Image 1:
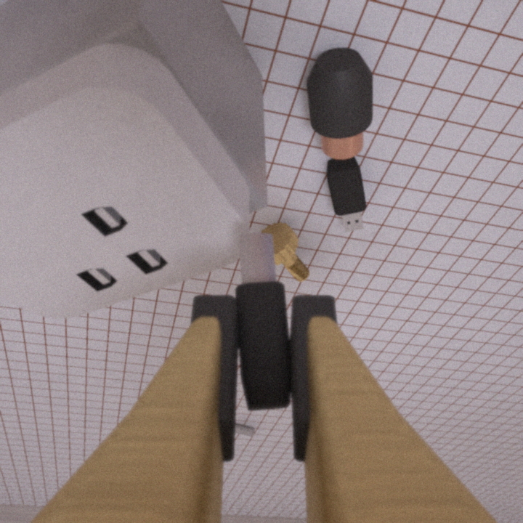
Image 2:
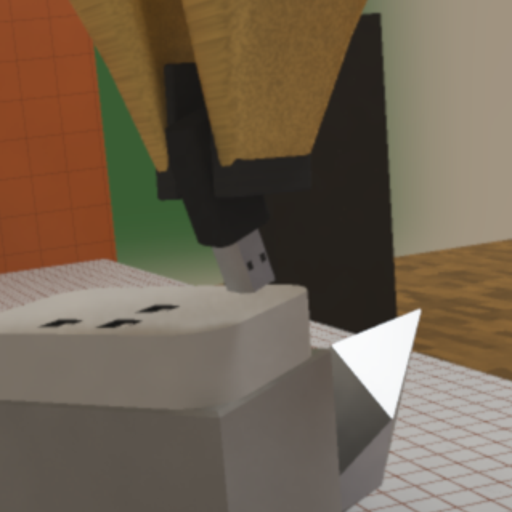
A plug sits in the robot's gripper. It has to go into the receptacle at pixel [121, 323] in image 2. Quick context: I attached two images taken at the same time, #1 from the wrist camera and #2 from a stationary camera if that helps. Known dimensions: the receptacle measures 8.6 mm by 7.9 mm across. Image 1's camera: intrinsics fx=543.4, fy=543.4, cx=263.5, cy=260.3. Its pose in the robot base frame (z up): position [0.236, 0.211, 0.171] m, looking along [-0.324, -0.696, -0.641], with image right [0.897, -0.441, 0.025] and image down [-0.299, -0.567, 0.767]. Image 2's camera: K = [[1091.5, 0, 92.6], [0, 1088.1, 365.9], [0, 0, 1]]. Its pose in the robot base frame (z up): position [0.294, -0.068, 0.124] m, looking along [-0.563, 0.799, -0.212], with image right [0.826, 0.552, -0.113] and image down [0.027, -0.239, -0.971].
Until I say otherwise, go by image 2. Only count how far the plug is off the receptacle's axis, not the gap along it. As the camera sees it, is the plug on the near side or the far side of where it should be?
the near side

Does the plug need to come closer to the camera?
No.

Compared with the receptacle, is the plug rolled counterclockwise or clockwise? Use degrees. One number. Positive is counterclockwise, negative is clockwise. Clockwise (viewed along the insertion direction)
-26

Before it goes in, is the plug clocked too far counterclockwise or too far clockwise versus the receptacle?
clockwise

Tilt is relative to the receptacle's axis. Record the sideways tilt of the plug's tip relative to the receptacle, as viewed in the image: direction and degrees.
Right, 14°

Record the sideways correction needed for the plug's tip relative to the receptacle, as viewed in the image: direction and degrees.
Left, 14°

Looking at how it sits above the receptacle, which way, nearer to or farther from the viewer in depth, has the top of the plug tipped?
Toward the viewer

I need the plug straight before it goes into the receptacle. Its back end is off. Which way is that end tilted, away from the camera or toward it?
Toward the camera.
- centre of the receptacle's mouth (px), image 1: (148, 260)
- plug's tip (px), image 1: (255, 239)
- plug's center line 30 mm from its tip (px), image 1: (266, 375)
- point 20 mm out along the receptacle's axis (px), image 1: (138, 327)
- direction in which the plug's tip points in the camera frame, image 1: [-0.08, -0.93, 0.35]
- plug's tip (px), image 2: (253, 284)
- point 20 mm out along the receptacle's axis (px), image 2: (111, 232)
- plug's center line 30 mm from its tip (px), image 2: (205, 148)
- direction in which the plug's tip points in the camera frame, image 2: [0.36, 0.84, 0.40]
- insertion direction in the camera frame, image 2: [0.11, 0.97, 0.21]
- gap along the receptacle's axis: 7.8 mm
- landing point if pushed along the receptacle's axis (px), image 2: (256, 322)
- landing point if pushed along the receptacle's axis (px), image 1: (254, 214)
